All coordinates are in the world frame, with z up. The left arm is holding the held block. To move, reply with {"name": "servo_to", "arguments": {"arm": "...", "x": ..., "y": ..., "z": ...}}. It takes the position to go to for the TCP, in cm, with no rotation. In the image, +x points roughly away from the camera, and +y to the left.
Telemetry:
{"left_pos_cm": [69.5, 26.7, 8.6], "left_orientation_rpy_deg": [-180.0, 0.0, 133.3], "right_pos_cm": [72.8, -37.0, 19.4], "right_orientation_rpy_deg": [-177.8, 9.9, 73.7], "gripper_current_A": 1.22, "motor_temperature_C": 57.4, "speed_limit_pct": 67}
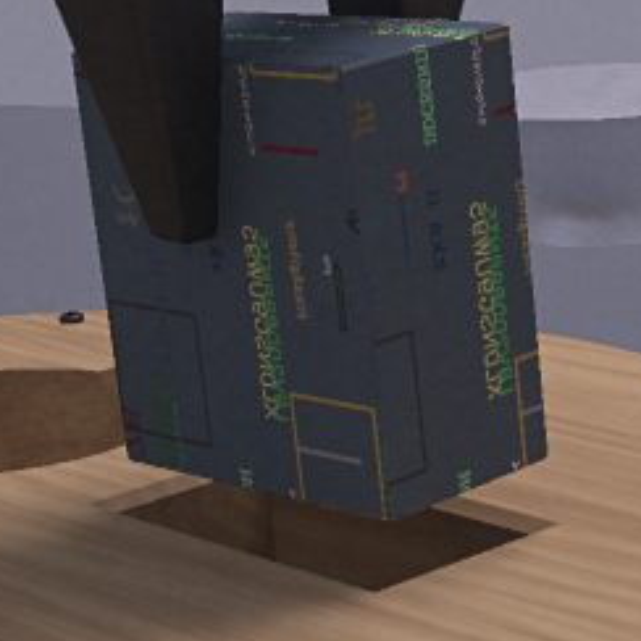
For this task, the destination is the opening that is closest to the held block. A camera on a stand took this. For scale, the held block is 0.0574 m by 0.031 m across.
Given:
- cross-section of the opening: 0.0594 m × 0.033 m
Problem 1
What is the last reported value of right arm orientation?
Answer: [-177.8, 9.9, 73.7]
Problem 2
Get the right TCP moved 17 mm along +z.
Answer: {"name": "servo_to", "arguments": {"arm": "right", "x": 72.8, "y": -37.0, "z": 21.1}}
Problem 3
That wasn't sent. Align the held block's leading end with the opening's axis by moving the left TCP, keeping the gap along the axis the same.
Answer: {"name": "servo_to", "arguments": {"arm": "left", "x": 69.8, "y": 27.0, "z": 8.6}}
